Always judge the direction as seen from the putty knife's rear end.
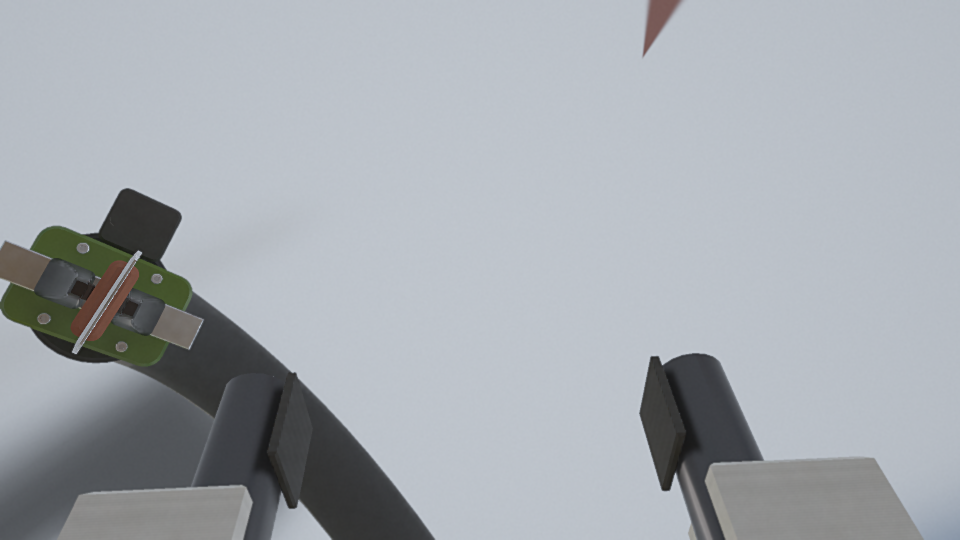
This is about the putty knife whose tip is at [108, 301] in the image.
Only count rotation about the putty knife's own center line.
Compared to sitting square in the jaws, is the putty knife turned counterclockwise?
Yes
